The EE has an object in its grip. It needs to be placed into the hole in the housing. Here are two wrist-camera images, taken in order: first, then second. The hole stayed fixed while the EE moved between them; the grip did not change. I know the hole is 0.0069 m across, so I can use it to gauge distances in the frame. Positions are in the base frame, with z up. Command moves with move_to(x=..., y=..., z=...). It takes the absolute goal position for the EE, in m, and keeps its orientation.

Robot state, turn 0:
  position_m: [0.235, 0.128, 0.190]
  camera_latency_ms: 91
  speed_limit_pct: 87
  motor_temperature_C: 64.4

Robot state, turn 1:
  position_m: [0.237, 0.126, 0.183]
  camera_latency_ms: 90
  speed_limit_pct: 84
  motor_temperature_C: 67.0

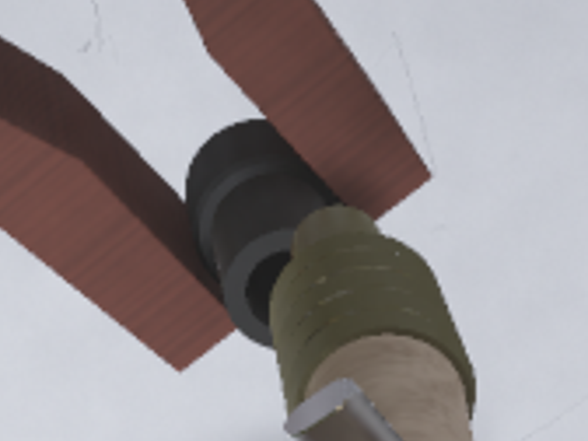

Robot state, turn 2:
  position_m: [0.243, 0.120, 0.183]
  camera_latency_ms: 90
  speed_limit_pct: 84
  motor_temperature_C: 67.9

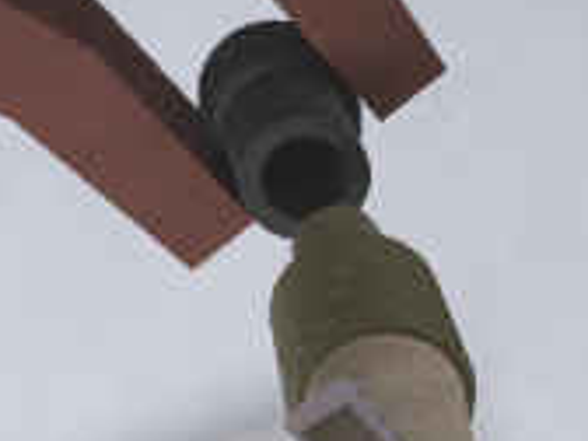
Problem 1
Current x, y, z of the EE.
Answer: [0.243, 0.120, 0.183]
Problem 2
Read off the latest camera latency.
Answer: 90 ms
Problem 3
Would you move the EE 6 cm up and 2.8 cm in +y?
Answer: move_to(x=0.243, y=0.148, z=0.243)
